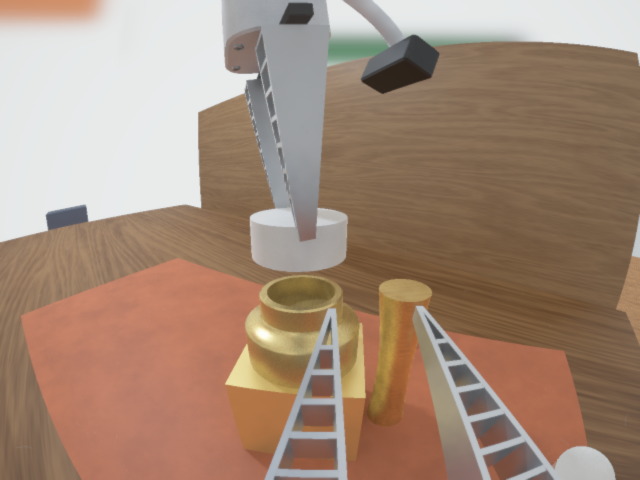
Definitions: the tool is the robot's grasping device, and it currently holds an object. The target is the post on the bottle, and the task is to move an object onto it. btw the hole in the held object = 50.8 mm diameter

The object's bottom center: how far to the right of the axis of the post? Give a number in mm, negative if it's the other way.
-1

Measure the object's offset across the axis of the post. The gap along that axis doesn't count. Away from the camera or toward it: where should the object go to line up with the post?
Toward it

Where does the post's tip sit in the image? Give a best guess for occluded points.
(301, 290)

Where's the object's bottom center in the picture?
(299, 254)

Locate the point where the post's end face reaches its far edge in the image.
(300, 275)

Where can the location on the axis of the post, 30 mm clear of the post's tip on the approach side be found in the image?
(300, 242)

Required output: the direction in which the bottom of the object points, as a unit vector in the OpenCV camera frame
[-0.01, 0.96, 0.28]

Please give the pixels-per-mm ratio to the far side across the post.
0.7

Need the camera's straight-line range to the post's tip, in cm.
17.4 cm

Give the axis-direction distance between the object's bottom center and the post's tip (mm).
22 mm

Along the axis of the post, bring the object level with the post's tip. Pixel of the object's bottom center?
(299, 288)

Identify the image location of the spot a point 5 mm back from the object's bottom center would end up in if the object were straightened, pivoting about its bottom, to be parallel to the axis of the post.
(298, 246)

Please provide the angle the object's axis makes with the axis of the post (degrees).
1 deg
